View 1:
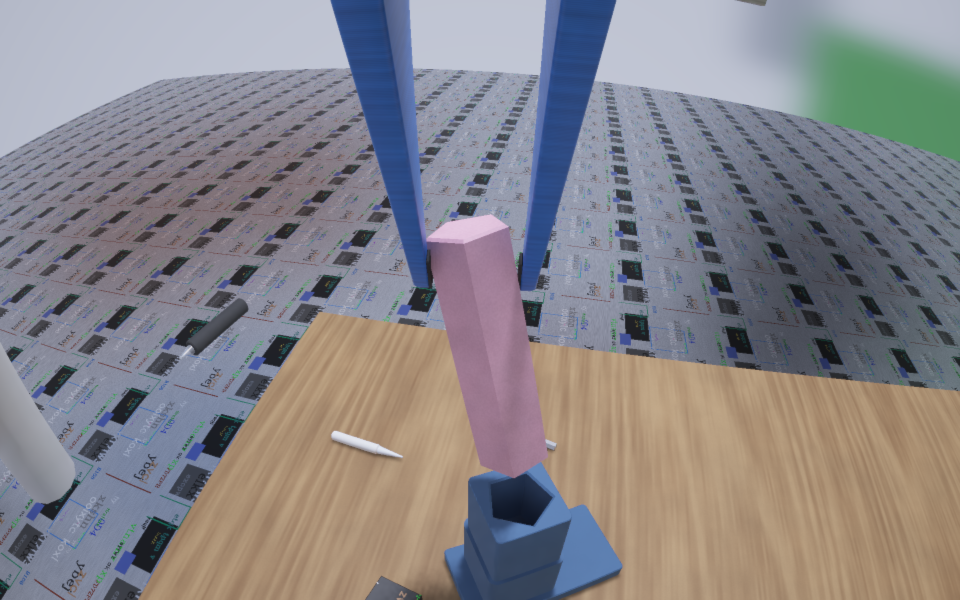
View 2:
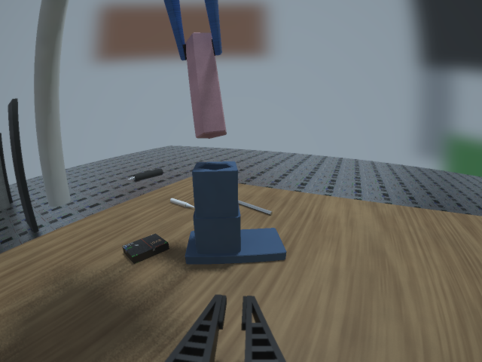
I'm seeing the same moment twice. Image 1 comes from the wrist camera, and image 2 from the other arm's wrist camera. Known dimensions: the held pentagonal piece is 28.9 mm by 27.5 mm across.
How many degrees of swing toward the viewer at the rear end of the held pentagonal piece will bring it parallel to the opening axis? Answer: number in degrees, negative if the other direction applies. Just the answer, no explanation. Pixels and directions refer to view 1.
10

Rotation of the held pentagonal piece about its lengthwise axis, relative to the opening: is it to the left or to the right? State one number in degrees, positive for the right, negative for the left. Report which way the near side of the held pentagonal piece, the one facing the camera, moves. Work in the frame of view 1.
-23

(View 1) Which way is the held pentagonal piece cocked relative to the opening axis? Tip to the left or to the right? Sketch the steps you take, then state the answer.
Tip at (514, 456)
50 mm back along its center line: (494, 357)
If it were straight, that would be at (523, 371)
The difference has a component of 31.8 px to the left
At about 2.67 px/mm, that's 31.8 / 2.67 = 11.9 mm
Its rear end leans asin(11.9 / 50) = 14° that way, so its tip points to the right
Answer: right

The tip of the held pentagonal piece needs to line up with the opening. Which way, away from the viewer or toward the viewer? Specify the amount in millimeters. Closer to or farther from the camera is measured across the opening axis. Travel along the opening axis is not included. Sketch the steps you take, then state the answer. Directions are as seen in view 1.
View 1: tip at (514, 456), opening at (519, 498)
View 2: tip at (212, 135), opening at (215, 165)
Let g be the gap along the axis, d the offset away from view 1's camera, and s the offset to the right in view 1
s ≈ -4.5 mm
In view 1 it looks 17.9 mm out along the axis: 0.56 g + 0.83 d + 0.01 s = 17.9
In view 2 it looks 27.1 mm out along the axis: 0.98 g + 0.18 d - 0.11 s = 27.1
Solving: g = 26.5 mm, d = 3.8 mm
Answer: toward, 3.8 mm

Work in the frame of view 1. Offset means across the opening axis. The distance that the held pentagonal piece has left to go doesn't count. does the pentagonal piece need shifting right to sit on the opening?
yes
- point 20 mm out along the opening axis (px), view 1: (522, 473)
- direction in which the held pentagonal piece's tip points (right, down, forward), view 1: [0.19, 0.90, 0.40]
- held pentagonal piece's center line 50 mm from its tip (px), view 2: (205, 84)
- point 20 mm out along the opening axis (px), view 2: (214, 143)
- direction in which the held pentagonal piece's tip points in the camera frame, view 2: [0.15, 0.99, 0.02]
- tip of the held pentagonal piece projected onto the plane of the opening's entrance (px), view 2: (213, 164)
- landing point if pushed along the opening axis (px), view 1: (510, 490)

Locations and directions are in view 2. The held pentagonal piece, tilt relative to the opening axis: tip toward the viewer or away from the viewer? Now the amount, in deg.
toward, 15°
